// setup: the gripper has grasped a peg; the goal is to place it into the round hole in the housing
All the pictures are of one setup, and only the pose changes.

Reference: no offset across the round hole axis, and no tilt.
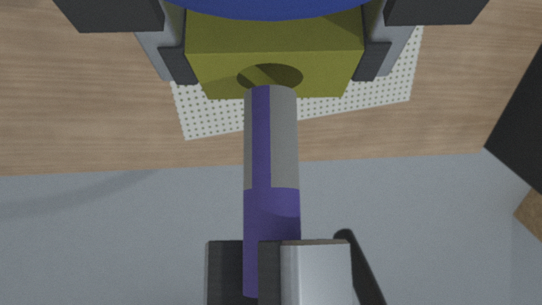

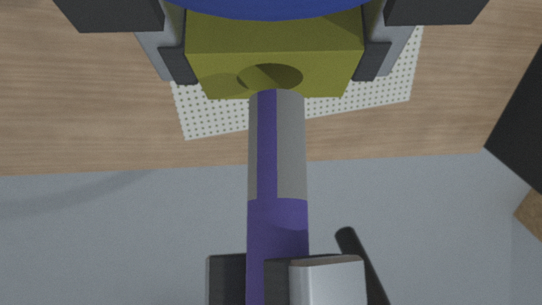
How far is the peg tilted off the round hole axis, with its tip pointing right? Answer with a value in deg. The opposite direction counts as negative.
+1
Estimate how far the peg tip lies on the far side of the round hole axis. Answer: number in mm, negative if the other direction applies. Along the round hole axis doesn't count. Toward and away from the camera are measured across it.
-6

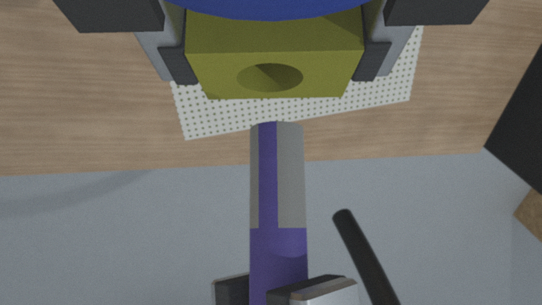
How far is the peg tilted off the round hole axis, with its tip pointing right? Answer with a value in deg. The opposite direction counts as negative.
0
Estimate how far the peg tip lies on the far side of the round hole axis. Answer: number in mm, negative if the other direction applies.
+1

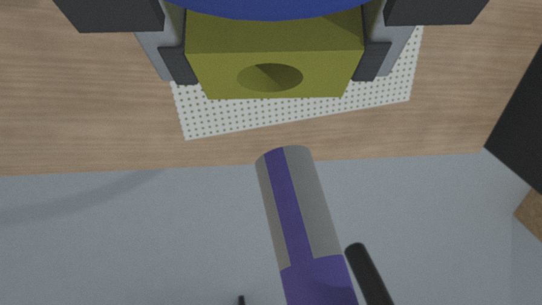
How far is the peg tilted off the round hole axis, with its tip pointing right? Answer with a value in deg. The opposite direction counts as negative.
-13
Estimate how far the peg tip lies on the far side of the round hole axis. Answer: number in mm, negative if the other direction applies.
-4
